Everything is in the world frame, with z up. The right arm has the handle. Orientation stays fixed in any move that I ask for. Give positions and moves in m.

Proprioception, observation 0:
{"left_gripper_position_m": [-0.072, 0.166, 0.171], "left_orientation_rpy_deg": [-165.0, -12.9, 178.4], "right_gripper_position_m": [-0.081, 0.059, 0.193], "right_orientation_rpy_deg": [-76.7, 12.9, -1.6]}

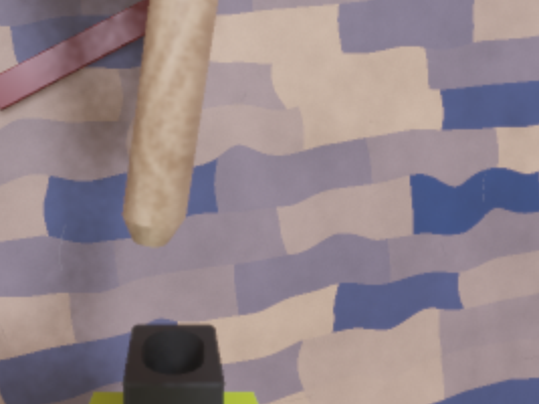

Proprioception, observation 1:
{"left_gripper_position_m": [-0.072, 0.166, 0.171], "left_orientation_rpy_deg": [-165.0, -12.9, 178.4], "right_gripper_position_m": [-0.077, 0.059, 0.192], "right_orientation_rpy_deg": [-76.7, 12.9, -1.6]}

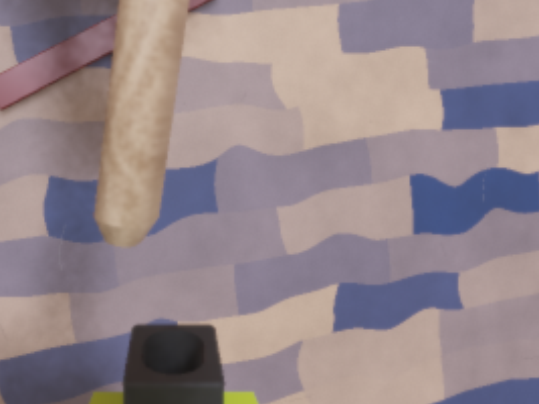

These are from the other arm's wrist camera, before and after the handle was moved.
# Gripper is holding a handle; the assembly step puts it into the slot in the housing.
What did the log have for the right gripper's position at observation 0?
[-0.081, 0.059, 0.193]
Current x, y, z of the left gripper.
[-0.072, 0.166, 0.171]
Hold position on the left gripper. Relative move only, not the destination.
[0.000, 0.000, 0.000]
